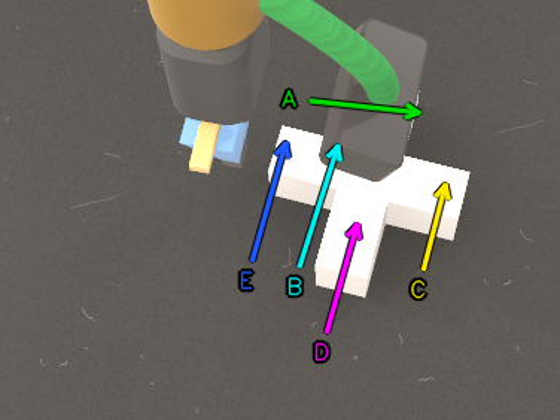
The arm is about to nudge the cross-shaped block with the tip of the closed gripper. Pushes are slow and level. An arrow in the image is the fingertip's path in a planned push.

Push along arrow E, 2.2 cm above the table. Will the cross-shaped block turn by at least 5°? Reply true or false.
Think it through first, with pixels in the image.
The push goes from [252, 260] to [285, 143].
In the image, it goes mostly up.
The center of mass is at [368, 183]. Projected to the push's height, it's at [368, 177].
The push's line passes left of the center of mass.
Pushing up, left of the center of mass, turns it clockwise.
Answer: true
